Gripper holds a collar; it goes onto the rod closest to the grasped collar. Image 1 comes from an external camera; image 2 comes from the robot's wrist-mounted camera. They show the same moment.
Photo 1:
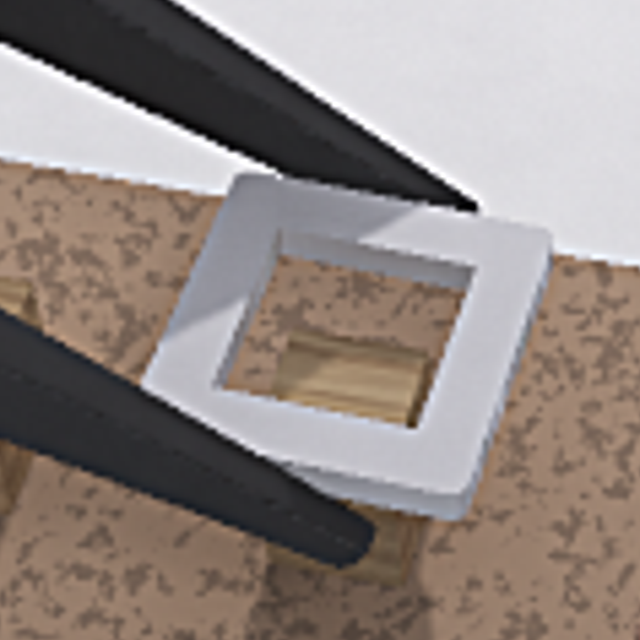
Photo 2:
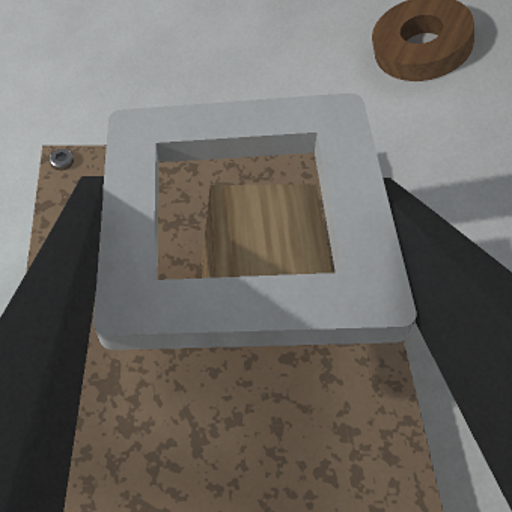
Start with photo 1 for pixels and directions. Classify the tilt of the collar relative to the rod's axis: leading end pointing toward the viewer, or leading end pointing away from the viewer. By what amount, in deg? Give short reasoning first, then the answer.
If it were straight, the collar would be seen about 35° from end-on
It's seen about 40° from end-on
Its back end leans 40 - 35 = 5° away from the viewer, so its leading end points toward the viewer
Answer: 5 degrees toward
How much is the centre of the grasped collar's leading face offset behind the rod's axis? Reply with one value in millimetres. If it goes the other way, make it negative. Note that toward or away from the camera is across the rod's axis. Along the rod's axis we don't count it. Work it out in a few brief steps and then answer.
Photo 1: leading end at (347, 352), rod at (339, 398)
Photo 2: leading end at (240, 220), rod at (268, 229)
Let g be the gap along the axis, d the offset away from photo 1's camera, and s the offset to the right in photo 1
s ≈ 1.9 mm
In photo 1 it looks 5.9 mm out along the axis: 0.57 g + 0.82 d = 5.9
In photo 2 it looks 0.3 mm out along the axis: 0.56 g - 0.54 d + 0.63 s = 0.3
Solving: g = 3.2 mm, d = 5.0 mm
Answer: 5.0
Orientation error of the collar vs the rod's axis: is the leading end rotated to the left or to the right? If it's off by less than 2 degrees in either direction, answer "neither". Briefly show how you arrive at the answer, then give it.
Leading end at (347, 352)
10 mm back along its center line: (345, 304)
If it were straight, that would be at (341, 309)
The difference has a component of 5.1 px to the right
At about 7.38 px/mm, that's 5.1 / 7.38 = 0.7 mm
Its back end leans asin(0.7 / 10) = 4° that way, so its leading end points to the left
Answer: Left
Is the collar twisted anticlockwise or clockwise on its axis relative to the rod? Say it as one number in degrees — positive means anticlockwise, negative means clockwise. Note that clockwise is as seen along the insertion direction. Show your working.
Across its leading end, its midline runs from (184, 319) to (512, 386)
Matched to the rod, that would run from (183, 320) to (512, 385)
So it's rolled about 1° clockwise
Answer: -1
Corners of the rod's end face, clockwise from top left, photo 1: (292, 327), (428, 350), (388, 473), (248, 448)
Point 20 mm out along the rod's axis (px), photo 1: (327, 313)
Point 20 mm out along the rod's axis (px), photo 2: (286, 159)
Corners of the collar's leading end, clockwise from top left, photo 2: (113, 130), (357, 113), (411, 343), (98, 351)
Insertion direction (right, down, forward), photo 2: [0.03, 0.58, 0.82]
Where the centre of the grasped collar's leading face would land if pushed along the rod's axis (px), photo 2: (238, 230)
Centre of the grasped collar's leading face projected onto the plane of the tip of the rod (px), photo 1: (349, 366)
